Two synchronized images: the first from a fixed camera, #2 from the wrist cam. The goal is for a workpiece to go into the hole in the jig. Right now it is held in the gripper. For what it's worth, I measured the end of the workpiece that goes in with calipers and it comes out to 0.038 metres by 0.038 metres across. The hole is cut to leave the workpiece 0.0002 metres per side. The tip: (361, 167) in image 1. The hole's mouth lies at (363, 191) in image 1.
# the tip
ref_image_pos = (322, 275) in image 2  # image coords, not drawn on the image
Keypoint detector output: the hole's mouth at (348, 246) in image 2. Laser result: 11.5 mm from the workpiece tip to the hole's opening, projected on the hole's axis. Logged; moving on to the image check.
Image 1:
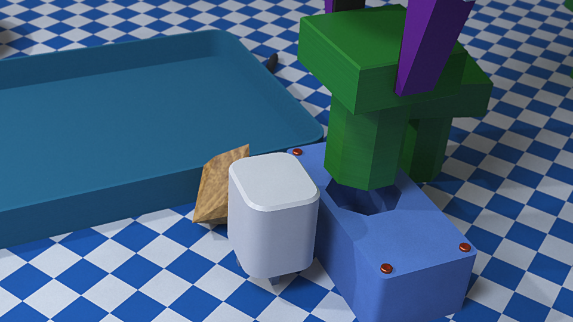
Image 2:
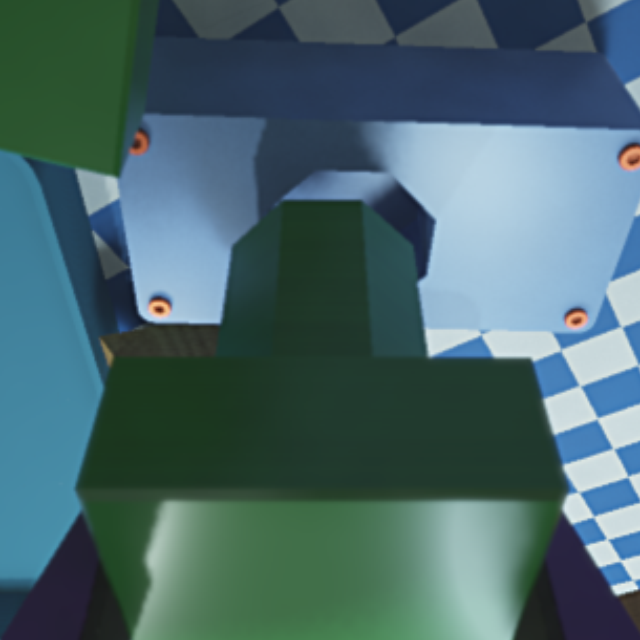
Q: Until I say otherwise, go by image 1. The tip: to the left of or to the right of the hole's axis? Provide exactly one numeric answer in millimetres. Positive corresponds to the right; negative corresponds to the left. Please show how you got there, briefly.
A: Tip at (361, 167), hole at (363, 191)
Gap along the axis ≈ 11.5 mm
Pushed straight in, it lands at (359, 184)
Its miss has a component of 5.3 px to the left
Scale that way ≈ 1.86 px/mm
Offset = 5.3 / 1.86 = 2.8 mm
Final answer: -2.8

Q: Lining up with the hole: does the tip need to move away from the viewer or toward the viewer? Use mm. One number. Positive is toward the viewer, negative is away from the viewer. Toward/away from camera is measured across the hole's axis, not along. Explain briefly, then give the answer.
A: Image 1: tip at (361, 167), hole at (363, 191)
Image 2: tip at (322, 275), hole at (348, 246)
Let g be the gap along the axis, d the offset away from image 1's camera, and s the offset to the right in image 1
s ≈ -2.9 mm
In image 1 it looks 12.4 mm out along the axis: 0.81 g + 0.59 d = 12.4
In image 2 it looks 5.9 mm out along the axis: 0.58 g - 0.51 d - 0.63 s = 5.9
Solving: g = 11.6 mm, d = 5.2 mm
Final answer: 5.2
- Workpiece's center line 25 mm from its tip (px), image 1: (367, 128)
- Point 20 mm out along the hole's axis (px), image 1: (368, 160)
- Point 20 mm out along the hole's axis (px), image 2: (350, 302)
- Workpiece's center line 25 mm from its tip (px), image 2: (322, 355)
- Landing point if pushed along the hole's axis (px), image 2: (322, 244)
